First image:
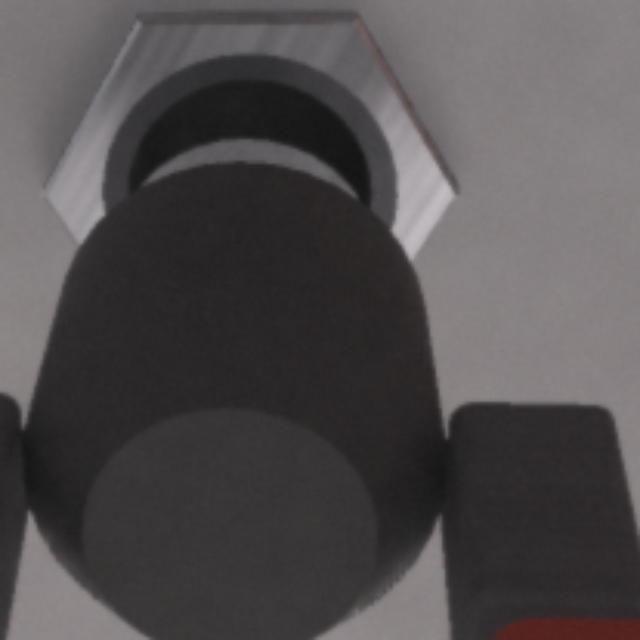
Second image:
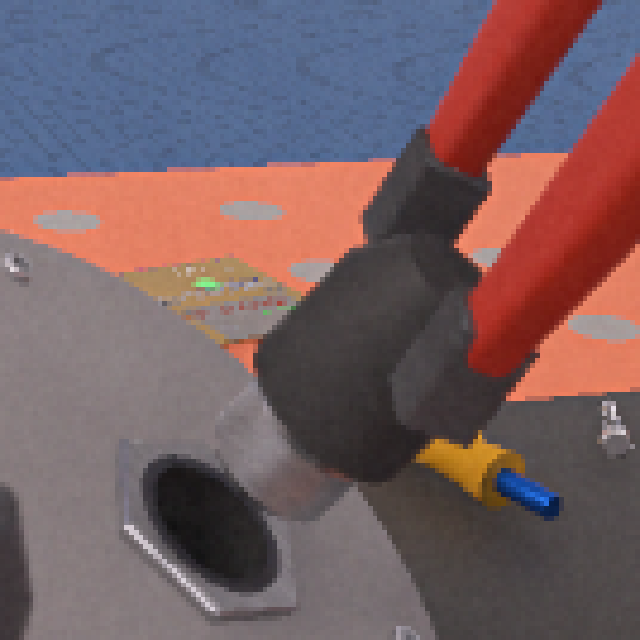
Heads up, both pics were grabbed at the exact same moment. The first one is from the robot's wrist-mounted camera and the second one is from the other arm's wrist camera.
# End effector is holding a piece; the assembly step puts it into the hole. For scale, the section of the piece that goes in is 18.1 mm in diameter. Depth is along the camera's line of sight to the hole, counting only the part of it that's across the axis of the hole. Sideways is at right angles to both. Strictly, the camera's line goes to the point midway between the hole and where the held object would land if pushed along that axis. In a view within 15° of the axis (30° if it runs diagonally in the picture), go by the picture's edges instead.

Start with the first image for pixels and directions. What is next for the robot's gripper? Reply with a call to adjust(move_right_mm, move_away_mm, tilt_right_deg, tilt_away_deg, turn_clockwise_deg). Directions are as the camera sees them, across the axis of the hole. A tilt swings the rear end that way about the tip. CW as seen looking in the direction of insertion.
adjust(0.0, 0.0, 0, 0, 0)
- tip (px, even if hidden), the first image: (246, 247)
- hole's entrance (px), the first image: (249, 195)
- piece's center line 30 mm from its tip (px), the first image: (234, 461)
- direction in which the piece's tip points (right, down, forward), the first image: [0.04, -0.42, 0.91]
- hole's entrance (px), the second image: (211, 523)
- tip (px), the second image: (258, 477)
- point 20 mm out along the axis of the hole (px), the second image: (309, 427)
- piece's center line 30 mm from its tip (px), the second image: (414, 324)
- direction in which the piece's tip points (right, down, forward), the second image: [-0.65, 0.63, 0.43]
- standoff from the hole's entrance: 9.7 mm
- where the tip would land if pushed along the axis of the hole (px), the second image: (211, 523)
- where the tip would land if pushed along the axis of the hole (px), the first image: (249, 195)
